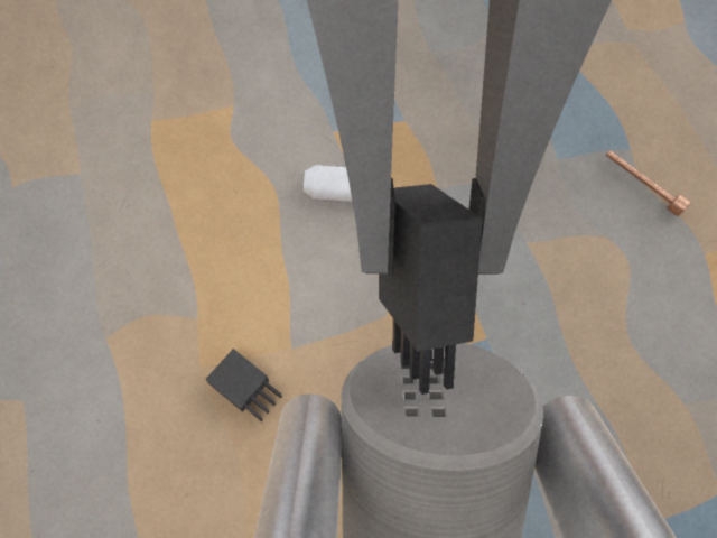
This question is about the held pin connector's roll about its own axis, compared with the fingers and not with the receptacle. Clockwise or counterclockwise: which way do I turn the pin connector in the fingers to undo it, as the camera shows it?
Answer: clockwise
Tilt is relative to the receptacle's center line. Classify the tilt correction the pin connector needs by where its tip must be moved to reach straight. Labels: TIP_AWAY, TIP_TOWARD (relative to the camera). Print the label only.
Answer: TIP_AWAY
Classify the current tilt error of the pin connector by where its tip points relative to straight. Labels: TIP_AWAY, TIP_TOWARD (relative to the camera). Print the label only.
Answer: TIP_TOWARD
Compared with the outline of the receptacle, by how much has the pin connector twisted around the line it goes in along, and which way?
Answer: Anticlockwise, 17.1°.
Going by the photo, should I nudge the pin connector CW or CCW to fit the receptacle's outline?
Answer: Nudge it 17.1° CW.
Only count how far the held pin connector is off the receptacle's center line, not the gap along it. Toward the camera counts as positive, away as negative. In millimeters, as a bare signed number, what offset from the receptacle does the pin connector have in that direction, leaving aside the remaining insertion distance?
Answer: -2.3
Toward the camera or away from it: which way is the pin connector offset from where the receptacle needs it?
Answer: Away
